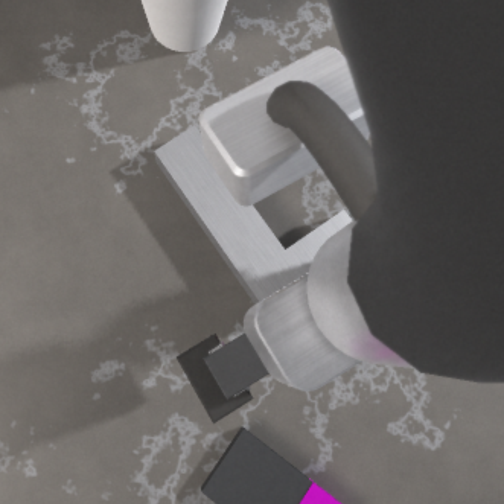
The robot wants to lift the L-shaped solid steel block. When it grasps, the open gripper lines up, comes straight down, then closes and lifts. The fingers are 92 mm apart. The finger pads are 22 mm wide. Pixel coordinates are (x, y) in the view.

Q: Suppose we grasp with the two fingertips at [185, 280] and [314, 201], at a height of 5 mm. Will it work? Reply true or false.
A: true
